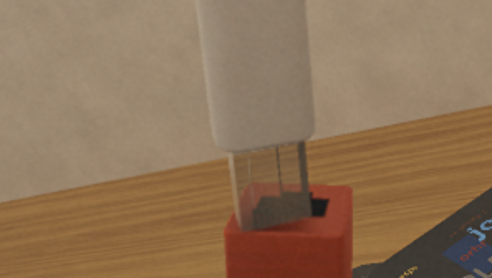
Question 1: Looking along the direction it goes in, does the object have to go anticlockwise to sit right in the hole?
No

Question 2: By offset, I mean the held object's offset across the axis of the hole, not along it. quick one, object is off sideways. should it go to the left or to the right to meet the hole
to the right

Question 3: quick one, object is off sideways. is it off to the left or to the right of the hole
to the left

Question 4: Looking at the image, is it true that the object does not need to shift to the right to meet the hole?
No

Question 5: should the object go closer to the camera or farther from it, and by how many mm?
farther from the camera, 4.7 mm

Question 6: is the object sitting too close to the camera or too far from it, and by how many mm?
too close to the camera, 4.7 mm

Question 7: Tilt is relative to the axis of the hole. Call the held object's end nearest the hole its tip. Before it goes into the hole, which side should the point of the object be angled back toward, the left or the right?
It should be angled back toward the left.
